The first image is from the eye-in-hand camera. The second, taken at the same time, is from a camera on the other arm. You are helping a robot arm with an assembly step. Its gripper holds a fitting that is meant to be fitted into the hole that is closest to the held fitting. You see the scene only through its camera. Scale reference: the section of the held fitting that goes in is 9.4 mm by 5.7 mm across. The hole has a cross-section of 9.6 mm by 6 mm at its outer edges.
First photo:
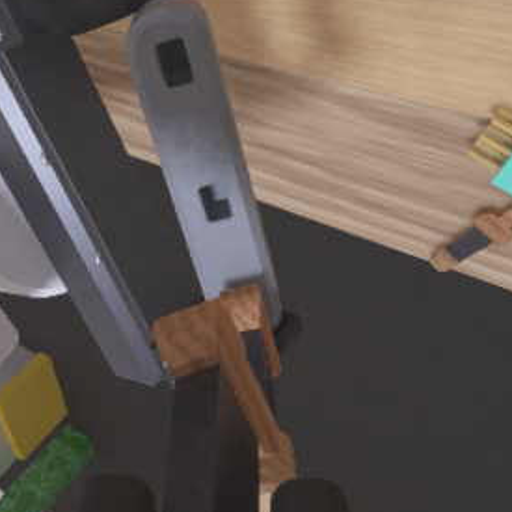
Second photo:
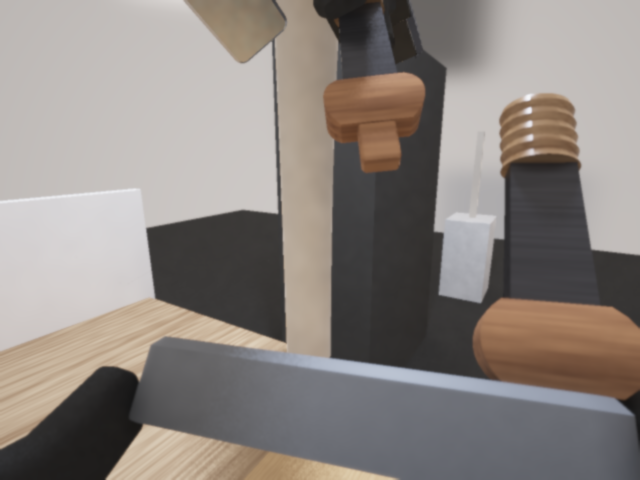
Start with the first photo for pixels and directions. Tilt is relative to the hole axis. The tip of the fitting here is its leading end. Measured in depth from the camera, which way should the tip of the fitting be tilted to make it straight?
Toward the camera
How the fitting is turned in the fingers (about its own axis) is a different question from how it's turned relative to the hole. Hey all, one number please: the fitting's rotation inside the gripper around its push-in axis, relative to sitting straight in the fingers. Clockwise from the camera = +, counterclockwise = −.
-22°
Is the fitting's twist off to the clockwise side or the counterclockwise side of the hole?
counterclockwise
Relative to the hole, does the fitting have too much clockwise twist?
No.
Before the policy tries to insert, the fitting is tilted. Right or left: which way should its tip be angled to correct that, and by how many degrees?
Left, 2 degrees
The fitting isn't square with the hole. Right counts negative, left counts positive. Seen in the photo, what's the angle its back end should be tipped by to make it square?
-2°
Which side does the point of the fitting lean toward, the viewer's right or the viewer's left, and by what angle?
The viewer's right, 2°
